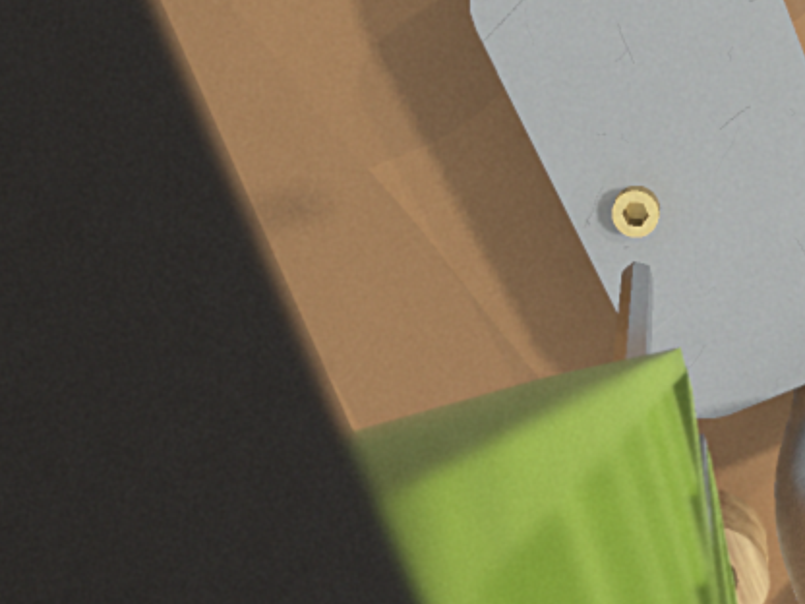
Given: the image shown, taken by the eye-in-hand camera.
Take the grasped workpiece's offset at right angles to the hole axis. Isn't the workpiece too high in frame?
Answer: Yes
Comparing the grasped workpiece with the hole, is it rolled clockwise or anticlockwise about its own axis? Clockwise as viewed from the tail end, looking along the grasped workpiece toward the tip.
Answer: Clockwise
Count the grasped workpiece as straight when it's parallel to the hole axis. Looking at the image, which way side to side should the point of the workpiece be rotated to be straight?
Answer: Right
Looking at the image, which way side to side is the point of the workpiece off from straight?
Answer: Left
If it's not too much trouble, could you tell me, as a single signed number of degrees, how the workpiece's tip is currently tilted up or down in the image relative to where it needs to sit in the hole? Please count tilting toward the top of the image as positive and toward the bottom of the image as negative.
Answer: +4.1°
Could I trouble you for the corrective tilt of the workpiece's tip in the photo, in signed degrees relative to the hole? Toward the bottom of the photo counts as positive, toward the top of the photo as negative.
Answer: +4.1°
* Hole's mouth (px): (635, 214)
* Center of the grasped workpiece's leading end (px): (637, 275)
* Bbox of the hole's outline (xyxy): [622, 201, 648, 226]
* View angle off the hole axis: 14.1 deg
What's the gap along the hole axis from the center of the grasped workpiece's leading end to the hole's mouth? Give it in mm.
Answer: Can't tell exactly from nearly end-on: probably 32 to 48 mm. A look from the side would help.
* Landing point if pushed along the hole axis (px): (654, 194)
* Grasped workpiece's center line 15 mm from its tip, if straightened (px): (627, 322)
